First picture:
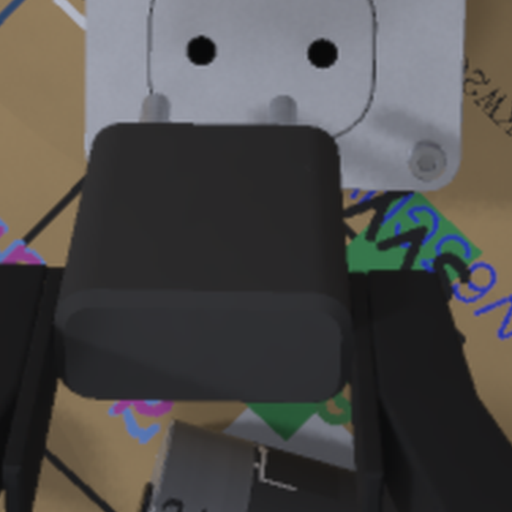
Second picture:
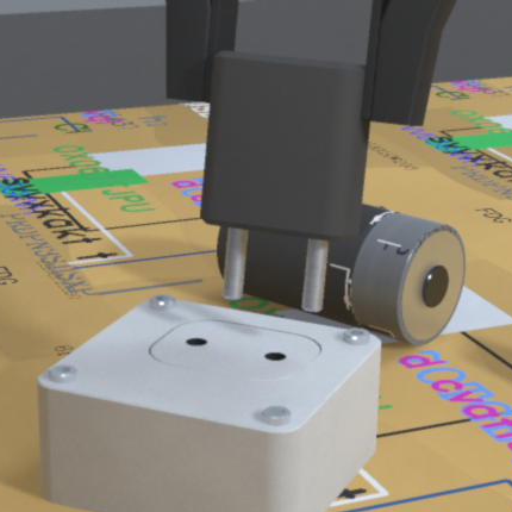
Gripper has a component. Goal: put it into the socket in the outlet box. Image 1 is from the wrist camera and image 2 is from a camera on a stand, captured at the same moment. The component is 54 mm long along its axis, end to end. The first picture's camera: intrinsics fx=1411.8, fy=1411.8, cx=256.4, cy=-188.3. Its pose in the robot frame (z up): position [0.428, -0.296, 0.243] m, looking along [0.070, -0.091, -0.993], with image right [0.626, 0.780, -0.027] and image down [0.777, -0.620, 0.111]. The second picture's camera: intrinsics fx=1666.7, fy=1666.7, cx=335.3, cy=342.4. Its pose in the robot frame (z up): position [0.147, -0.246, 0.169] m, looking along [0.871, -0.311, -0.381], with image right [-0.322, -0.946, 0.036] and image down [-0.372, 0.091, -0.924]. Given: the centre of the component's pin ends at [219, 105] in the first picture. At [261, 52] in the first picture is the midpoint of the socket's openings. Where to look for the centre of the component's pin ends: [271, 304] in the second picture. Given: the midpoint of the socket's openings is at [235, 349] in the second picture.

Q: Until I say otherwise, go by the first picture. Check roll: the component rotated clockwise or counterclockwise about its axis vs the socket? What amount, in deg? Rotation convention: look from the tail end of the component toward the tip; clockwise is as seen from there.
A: 0.0°
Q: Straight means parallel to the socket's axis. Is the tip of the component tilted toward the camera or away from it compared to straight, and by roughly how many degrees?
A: Toward the camera, 13.3°
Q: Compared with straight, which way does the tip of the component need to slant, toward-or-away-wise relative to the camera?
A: Away from the camera
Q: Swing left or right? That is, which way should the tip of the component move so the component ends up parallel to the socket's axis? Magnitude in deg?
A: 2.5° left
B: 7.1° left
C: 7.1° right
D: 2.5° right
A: D
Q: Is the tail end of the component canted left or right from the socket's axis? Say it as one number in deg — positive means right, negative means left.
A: 2.5
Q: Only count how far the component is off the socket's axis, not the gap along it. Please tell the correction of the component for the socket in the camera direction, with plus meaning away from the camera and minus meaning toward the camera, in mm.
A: -6 mm
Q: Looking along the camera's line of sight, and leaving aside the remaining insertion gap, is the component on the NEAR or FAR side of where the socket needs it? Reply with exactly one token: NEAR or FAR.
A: FAR
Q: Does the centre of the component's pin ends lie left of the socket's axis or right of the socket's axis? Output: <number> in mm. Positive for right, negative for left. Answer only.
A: -5
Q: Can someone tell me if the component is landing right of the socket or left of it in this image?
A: It's landing left of it.
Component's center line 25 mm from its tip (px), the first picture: [212, 205]
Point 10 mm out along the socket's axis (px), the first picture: [260, 70]
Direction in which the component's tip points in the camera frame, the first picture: [0.01, -0.34, 0.94]
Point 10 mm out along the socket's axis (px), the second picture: [236, 306]
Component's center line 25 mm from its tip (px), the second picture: [282, 190]
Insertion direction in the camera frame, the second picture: [-0.04, 0.92, 0.38]
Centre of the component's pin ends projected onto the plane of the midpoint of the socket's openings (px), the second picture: [270, 345]
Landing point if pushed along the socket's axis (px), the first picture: [223, 85]
